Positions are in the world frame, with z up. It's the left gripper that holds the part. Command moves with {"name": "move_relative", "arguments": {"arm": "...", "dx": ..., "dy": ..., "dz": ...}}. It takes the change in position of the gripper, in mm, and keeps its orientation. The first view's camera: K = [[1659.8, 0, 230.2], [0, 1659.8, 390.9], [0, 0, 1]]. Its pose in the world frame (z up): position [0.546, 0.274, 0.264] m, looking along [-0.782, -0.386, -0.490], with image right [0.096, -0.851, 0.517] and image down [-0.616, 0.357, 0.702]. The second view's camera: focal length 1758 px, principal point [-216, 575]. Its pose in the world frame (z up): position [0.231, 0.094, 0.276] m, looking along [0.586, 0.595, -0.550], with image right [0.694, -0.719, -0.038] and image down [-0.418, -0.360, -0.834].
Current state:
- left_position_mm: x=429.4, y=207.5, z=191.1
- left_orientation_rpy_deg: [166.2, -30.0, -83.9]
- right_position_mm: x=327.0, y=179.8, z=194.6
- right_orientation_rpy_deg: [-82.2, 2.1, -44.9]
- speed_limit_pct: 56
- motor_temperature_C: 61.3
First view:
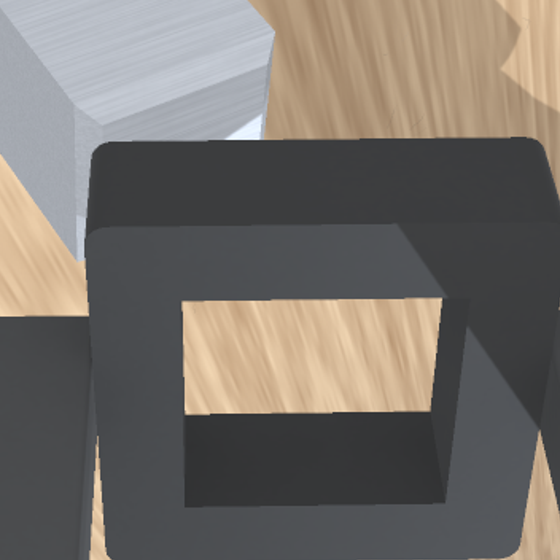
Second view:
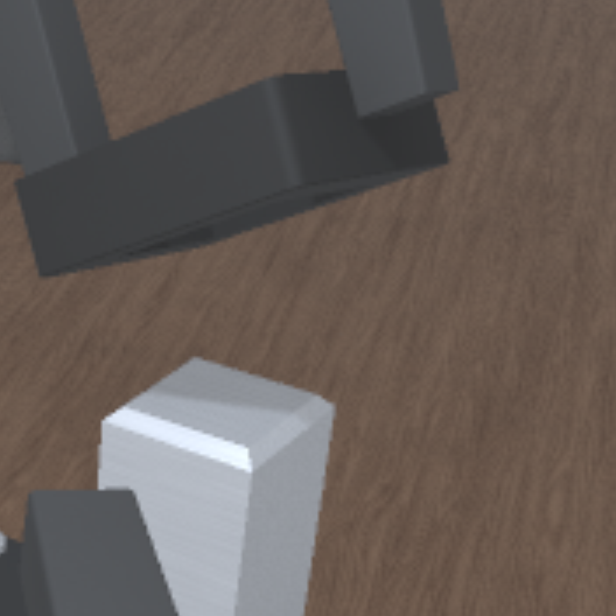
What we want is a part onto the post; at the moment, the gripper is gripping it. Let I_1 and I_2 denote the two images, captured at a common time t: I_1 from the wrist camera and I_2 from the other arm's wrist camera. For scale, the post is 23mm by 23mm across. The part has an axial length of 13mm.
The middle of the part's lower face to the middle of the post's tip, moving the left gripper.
{"name": "move_relative", "arguments": {"arm": "left", "dx": -2.1, "dy": -0.7, "dz": -25.3}}
